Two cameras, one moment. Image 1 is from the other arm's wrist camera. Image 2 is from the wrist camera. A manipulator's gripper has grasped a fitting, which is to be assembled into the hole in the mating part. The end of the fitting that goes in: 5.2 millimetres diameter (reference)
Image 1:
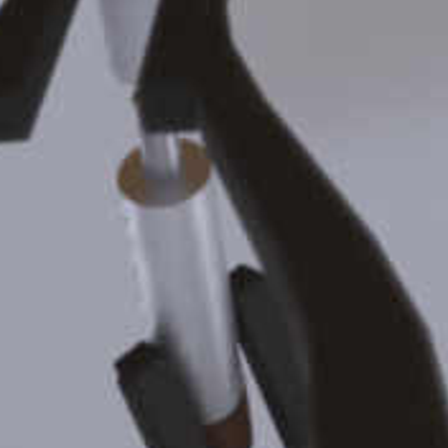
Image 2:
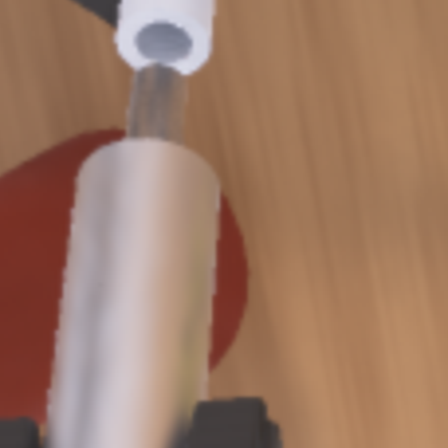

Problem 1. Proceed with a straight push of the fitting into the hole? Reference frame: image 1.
Yes. It's lined up and straight, so slide it straight in.
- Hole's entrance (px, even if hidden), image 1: x=145, y=62
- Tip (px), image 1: x=151, y=94
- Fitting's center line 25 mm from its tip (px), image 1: x=174, y=230
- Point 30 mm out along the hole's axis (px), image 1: x=173, y=228
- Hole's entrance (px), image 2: x=163, y=43
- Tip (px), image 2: x=159, y=82
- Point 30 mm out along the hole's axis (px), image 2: x=138, y=279
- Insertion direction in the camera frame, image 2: [-0.04, -0.75, 0.66]
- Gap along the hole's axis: 5.4 mm
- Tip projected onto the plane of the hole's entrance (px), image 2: x=163, y=43
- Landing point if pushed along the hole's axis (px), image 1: x=145, y=62
